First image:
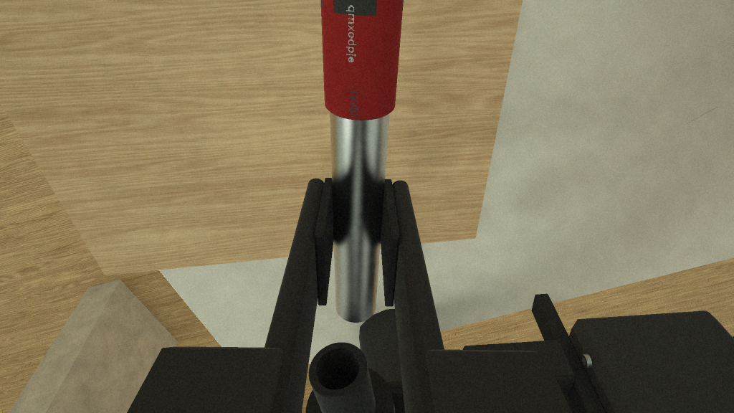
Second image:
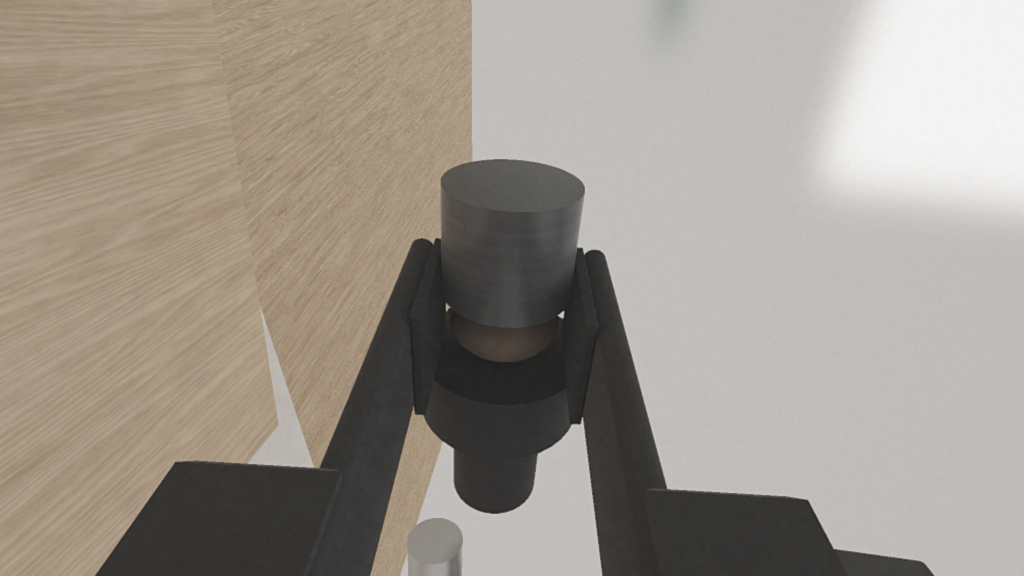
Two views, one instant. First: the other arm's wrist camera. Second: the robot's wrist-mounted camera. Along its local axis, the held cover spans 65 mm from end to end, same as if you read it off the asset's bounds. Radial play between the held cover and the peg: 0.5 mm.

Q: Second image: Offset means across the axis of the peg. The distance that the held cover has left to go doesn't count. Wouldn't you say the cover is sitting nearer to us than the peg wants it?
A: No
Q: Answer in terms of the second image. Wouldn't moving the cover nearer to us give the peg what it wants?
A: Yes
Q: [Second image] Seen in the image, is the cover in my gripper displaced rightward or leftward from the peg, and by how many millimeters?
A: Rightward, 12.0 mm
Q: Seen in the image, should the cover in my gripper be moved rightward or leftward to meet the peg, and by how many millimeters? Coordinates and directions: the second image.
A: Leftward, 12.0 mm
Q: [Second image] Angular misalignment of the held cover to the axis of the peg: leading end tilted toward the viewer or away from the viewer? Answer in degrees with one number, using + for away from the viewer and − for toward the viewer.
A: 9
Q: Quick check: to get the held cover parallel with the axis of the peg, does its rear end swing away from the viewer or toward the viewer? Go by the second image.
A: Away
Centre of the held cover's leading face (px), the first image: (337, 367)
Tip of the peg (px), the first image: (355, 305)
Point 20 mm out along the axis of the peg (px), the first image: (355, 345)
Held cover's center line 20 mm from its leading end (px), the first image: (348, 402)
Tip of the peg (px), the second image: (435, 539)
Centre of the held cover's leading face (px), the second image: (494, 478)
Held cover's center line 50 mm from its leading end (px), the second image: (507, 271)
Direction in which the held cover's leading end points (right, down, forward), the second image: [-0.06, 0.85, 0.53]
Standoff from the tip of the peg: 13.1 mm
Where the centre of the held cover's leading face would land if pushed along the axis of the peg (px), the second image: (491, 524)
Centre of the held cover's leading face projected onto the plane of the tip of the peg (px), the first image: (336, 341)
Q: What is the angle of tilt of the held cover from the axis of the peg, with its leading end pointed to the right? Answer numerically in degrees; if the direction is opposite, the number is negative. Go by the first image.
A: -9
